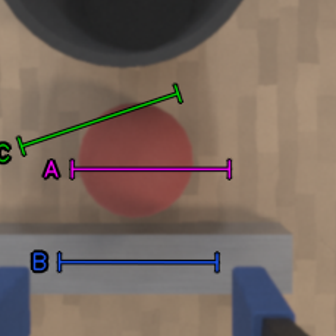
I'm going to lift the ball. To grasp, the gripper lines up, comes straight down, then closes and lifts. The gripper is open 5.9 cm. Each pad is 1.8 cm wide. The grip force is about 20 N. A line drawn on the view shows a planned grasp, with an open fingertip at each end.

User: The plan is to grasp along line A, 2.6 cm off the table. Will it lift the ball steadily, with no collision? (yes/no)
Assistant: yes
